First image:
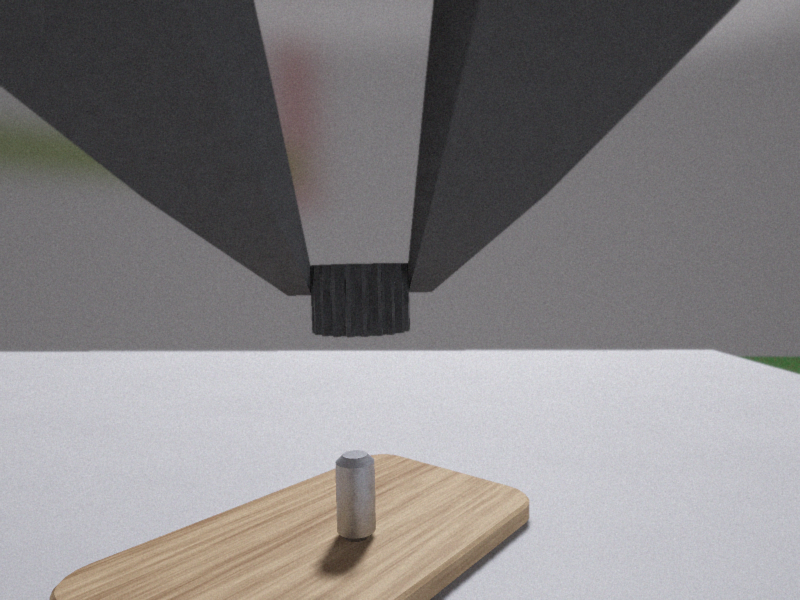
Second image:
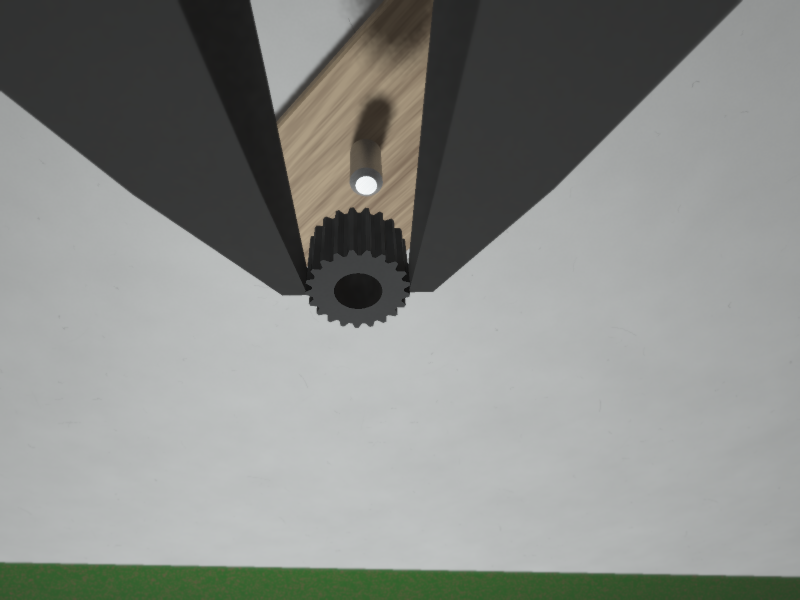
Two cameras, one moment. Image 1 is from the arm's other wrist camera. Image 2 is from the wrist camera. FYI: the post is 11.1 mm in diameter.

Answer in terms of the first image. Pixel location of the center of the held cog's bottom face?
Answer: (361, 331)
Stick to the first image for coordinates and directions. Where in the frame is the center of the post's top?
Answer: (354, 454)
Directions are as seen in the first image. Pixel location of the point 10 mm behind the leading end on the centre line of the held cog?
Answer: (360, 294)
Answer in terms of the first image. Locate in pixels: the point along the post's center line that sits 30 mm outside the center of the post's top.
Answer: (352, 348)
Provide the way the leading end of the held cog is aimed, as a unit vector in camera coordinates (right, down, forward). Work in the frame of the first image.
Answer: [0.02, 1.00, 0.06]
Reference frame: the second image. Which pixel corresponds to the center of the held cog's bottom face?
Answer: (357, 247)
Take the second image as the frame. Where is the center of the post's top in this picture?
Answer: (366, 185)
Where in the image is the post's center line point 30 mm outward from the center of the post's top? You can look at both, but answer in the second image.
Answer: (367, 241)
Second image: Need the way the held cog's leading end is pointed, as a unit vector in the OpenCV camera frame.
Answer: [-0.06, -0.68, 0.73]
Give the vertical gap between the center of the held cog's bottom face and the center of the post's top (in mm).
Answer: 34.9
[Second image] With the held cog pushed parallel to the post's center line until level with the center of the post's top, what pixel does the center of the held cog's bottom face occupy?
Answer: (357, 180)
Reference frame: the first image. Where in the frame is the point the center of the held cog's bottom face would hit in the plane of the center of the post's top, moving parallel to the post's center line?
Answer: (364, 456)
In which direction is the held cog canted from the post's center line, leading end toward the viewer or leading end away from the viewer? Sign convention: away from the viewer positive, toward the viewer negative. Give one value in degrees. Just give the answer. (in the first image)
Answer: 1
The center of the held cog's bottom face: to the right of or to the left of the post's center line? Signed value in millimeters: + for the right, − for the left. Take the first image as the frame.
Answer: 2.7
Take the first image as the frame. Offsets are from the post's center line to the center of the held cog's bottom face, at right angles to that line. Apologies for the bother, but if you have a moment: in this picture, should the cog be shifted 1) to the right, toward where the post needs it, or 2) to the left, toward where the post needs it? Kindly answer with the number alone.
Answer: 2
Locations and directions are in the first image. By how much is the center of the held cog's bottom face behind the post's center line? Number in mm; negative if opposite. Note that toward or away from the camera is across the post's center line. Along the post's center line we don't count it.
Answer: -2.0
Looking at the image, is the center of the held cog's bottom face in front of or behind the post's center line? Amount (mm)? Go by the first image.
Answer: 2.0 mm in front
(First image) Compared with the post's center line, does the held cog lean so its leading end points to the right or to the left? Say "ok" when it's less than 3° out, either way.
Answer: ok
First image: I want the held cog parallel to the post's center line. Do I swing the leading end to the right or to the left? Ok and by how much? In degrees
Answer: 0°
